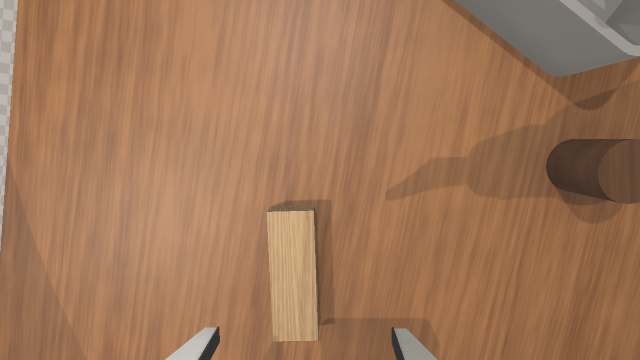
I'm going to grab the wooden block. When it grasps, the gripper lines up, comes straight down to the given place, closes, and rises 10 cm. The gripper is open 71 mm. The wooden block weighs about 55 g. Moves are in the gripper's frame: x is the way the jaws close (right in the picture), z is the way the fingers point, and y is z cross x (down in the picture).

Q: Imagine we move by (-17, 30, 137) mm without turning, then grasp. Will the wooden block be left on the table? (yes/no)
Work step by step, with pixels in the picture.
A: Open fingertips: (251, 277) and (340, 277)
Their height above the table: 21 mm
Way in: clear.
The fingers overlap it by 3 mm from their tips.
Width at the pads: 36 mm
Once gripped, the pads press on it head-on.
Weight: about 55 g
Center of mass: (294, 272), 1 mm horizontally from the middle of where it's gripped
The pads can hold that.
Answer: no
